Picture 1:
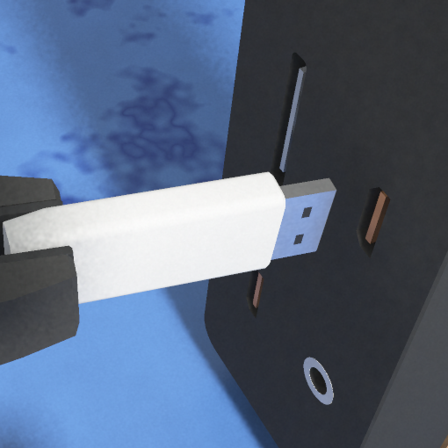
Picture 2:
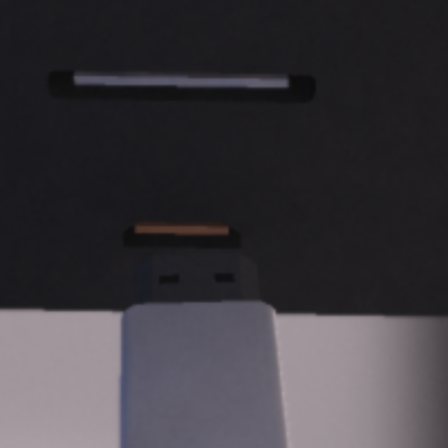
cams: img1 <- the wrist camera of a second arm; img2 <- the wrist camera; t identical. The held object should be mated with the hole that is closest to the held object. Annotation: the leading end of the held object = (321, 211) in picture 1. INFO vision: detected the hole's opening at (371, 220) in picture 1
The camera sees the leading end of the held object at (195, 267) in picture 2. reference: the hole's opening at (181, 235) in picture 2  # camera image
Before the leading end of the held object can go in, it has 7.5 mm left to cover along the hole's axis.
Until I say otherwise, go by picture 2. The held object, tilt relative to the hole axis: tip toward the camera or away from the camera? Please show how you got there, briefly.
If it were straight, the held object would be seen about 52° from end-on
It's seen about 43° from end-on
Its rear end leans 52 - 43 = 9° toward the camera, so its tip points away from the camera
Final answer: away

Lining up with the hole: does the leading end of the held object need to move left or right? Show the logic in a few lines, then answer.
Tip at (195, 267), hole at (181, 235)
Gap along the axis ≈ 7.5 mm
Pushed straight in, it lands at (196, 215)
Its miss has a component of 14.6 px right
Scale that way ≈ 8.39 px/mm
Offset = 14.6 / 8.39 = 1.7 mm
Final answer: left

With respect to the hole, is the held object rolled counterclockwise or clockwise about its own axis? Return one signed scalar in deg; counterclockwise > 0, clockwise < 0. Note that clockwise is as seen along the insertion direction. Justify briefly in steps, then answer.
Across its tip, its midline runs from (134, 268) to (256, 265)
Matched to the hole, that would run from (134, 268) to (256, 265)
So it's rolled about 0°
Final answer: 0

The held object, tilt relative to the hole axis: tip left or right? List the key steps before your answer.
Tip at (195, 267)
20 mm back along its center line: (201, 403)
If it were straight, that would be at (191, 424)
The difference has a component of 9.8 px right
At about 9.7 px/mm, that's 9.8 / 9.7 = 1.0 mm
Its rear end leans asin(1.0 / 20) = 3° that way, so its tip points left
Final answer: left

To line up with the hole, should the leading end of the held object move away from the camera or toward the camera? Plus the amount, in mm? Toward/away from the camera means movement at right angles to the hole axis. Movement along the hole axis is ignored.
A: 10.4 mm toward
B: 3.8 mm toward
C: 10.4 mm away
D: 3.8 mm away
D
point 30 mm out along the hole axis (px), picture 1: (208, 282)
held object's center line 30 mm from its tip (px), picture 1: (141, 243)
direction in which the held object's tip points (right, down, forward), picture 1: [0.95, -0.17, 0.25]
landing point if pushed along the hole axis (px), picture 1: (360, 197)
